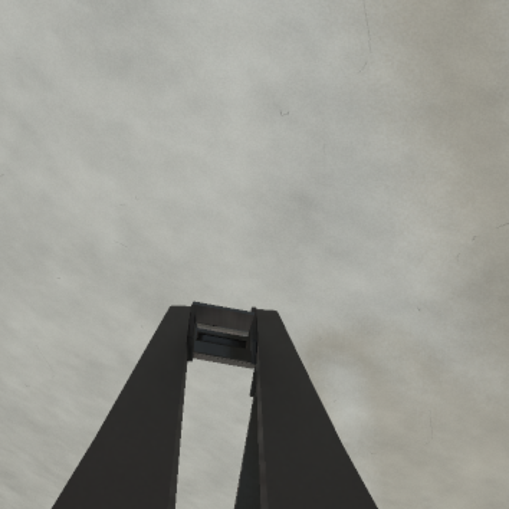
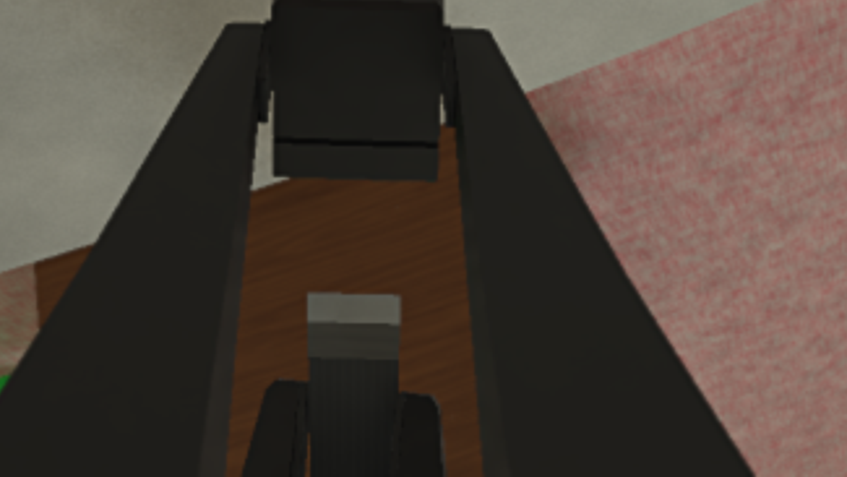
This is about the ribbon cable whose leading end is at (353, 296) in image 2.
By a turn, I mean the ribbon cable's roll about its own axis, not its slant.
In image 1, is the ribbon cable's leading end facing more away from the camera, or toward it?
away
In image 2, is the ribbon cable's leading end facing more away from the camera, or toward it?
toward
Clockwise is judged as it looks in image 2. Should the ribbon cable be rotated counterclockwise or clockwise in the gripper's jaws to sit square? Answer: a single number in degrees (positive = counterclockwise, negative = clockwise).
-8
